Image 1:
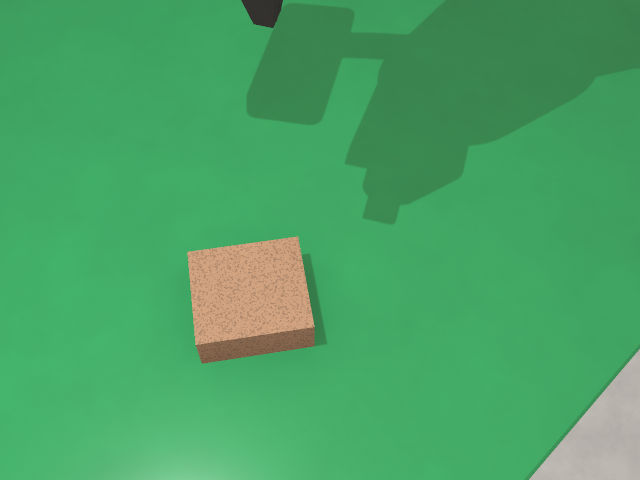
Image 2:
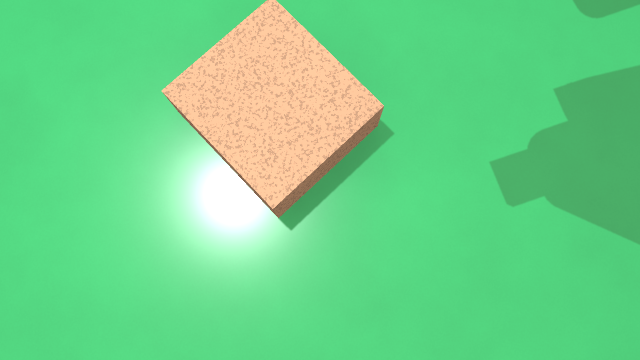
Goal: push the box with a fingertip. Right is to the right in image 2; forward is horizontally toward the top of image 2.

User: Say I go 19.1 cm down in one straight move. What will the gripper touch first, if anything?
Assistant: The table
